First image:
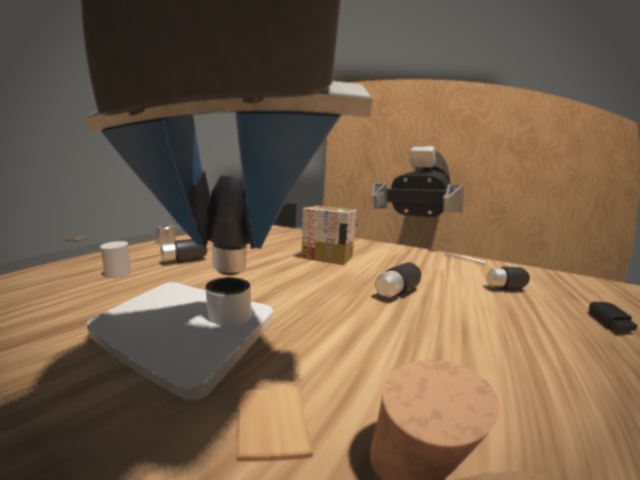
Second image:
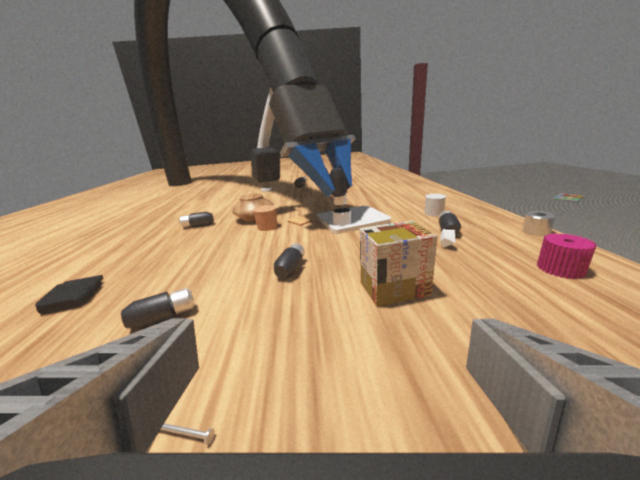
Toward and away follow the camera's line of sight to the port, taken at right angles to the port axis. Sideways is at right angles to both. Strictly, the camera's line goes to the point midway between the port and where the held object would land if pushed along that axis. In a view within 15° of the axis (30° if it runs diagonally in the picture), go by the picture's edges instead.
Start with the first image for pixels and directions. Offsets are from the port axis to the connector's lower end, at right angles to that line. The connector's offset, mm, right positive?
0.8 mm

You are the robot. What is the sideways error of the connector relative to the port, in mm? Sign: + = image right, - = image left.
+0.8 mm

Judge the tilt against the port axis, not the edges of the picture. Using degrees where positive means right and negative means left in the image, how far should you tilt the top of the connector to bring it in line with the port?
-4°
